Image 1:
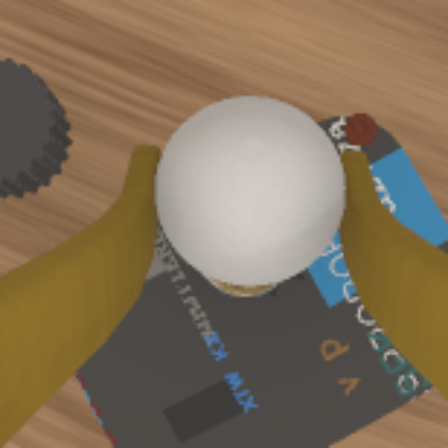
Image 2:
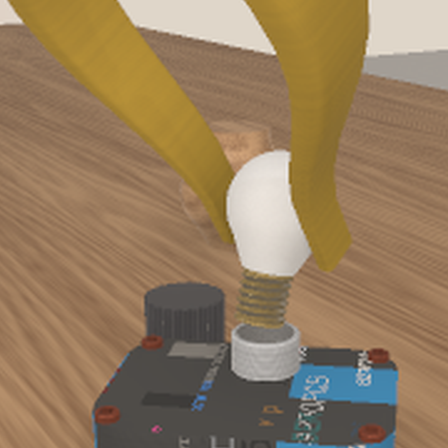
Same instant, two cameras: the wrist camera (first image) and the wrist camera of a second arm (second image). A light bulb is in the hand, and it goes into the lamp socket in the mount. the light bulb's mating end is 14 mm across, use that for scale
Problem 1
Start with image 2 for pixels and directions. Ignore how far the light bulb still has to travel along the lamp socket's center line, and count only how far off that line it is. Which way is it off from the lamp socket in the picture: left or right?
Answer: Left
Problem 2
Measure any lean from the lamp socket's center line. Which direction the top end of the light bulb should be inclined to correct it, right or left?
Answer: It should be inclined to the left.
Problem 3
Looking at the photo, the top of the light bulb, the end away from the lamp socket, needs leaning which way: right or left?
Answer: left
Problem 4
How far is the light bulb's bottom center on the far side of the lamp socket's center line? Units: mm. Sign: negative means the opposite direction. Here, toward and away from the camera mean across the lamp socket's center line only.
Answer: -2.9
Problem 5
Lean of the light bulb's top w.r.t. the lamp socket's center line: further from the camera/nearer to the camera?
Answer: Further
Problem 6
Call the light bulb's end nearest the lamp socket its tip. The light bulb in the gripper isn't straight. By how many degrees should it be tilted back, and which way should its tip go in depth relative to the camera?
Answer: 10°, tip away from the camera
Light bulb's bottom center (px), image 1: (244, 259)
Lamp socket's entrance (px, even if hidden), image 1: (243, 242)
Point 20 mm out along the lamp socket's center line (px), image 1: (241, 229)
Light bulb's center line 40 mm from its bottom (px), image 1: (252, 165)
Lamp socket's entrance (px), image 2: (265, 331)
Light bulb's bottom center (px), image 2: (258, 321)
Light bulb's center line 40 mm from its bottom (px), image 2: (287, 169)
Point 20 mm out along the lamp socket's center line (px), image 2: (265, 260)
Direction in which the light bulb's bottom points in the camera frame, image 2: [-0.18, 0.95, 0.25]
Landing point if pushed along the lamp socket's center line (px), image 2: (258, 336)
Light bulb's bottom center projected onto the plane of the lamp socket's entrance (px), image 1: (245, 261)
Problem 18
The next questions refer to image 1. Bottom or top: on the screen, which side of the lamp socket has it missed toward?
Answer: bottom
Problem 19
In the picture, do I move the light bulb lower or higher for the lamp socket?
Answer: Move it higher in the picture.
